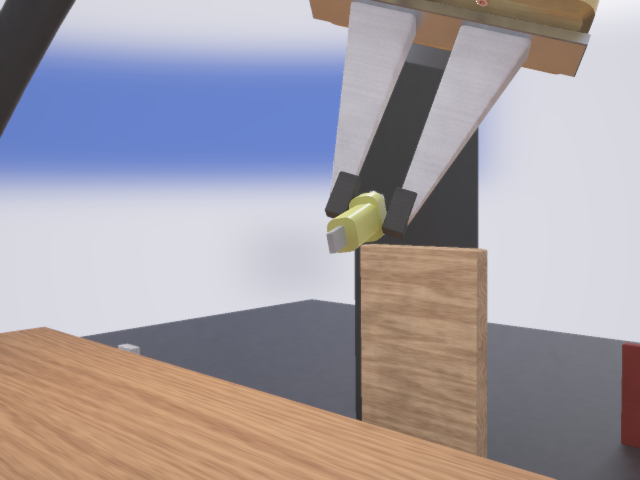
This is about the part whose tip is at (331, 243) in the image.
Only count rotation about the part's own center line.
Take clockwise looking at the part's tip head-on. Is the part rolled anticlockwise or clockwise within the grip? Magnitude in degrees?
24° anticlockwise

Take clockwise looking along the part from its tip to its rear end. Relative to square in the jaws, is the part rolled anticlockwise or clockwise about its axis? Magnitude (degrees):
24° anticlockwise

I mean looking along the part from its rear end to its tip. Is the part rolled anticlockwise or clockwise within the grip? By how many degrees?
24° clockwise

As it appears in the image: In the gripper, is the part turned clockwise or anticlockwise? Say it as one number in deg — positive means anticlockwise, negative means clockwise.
24
